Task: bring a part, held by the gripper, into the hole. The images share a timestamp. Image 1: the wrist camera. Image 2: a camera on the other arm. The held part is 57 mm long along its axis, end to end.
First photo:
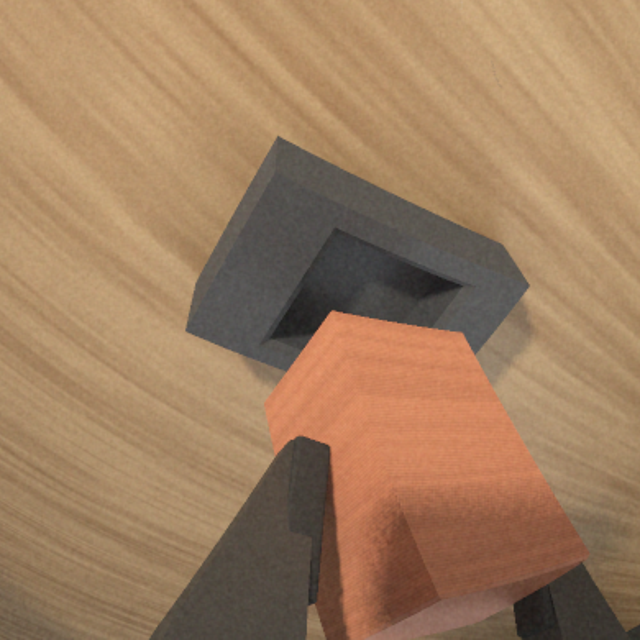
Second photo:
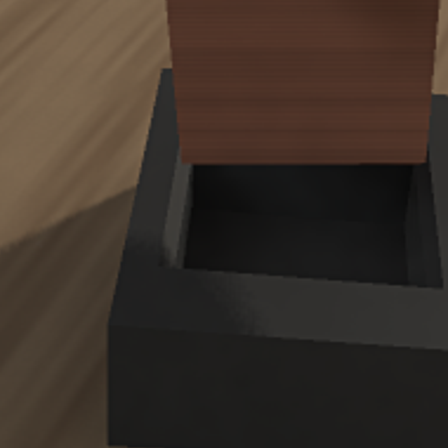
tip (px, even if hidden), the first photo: (362, 368)
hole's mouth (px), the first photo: (367, 319)
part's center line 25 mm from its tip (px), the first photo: (398, 465)
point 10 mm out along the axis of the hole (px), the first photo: (373, 346)
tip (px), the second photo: (303, 87)
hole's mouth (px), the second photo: (304, 200)
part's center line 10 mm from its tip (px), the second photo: (303, 31)
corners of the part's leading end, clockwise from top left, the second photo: (196, 18), (406, 19), (419, 163), (187, 163)
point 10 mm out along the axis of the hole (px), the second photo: (310, 141)
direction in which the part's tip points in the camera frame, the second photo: [-0.05, 0.66, 0.75]
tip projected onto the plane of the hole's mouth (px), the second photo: (293, 188)
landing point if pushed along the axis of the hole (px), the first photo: (353, 320)
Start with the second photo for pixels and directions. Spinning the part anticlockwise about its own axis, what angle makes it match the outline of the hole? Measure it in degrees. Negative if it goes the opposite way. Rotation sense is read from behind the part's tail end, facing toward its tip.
-2
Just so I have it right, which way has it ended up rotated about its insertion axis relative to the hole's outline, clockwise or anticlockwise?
Anticlockwise
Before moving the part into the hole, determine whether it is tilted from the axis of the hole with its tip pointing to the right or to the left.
right
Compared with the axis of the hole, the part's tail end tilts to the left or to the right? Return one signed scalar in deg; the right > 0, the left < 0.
-4
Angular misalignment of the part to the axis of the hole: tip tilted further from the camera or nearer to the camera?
further
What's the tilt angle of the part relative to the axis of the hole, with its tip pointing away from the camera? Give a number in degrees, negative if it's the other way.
+12
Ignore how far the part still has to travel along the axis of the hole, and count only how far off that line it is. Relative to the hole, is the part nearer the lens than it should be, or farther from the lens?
Farther
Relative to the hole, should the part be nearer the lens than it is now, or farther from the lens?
Nearer
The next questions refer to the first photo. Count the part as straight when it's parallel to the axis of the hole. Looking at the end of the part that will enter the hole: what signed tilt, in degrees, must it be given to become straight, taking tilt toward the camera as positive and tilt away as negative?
-11°
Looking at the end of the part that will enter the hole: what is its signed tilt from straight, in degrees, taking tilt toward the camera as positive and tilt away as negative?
11°
